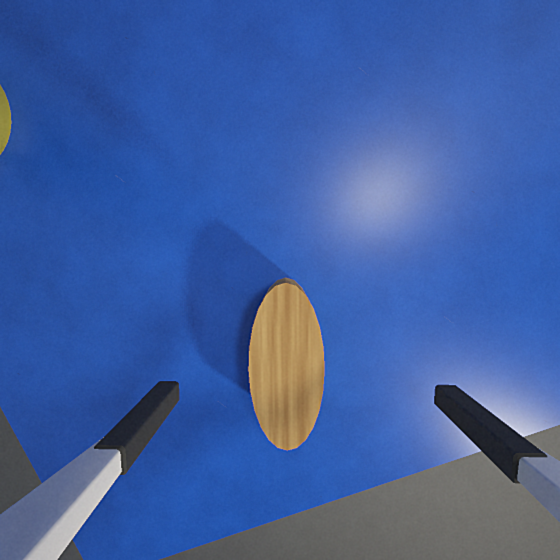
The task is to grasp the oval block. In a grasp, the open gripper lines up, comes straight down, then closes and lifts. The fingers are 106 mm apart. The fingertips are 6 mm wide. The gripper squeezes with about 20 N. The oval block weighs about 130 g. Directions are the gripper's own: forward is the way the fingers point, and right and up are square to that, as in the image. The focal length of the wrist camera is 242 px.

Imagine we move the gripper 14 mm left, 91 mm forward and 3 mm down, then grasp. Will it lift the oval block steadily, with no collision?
Yes

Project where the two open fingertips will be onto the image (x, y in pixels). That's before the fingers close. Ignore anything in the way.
[211, 330] and [344, 331]
